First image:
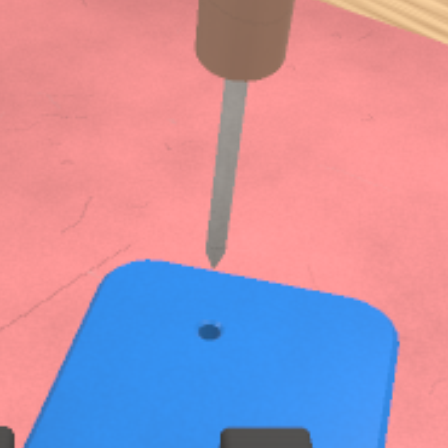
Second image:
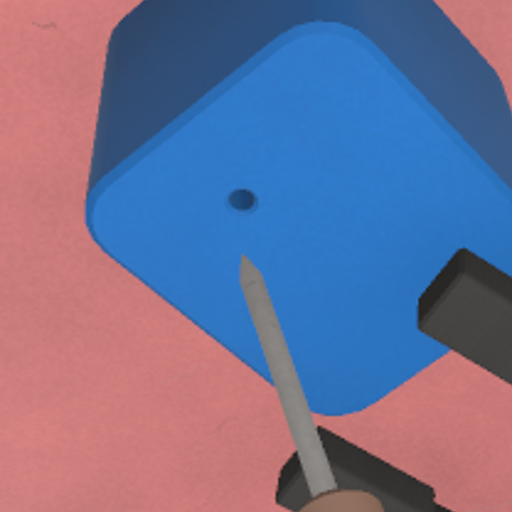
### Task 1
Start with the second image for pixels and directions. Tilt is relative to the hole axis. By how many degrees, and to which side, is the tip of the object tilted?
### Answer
12° to the left

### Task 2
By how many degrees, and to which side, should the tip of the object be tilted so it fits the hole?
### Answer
12° to the right

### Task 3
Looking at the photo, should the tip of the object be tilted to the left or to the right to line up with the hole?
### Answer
To the right.

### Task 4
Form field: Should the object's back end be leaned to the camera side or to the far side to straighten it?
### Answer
The back end should be leaned 7° to the camera side.

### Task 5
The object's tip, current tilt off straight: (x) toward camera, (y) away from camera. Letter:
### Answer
x

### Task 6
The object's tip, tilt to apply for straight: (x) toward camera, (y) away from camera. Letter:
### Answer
y
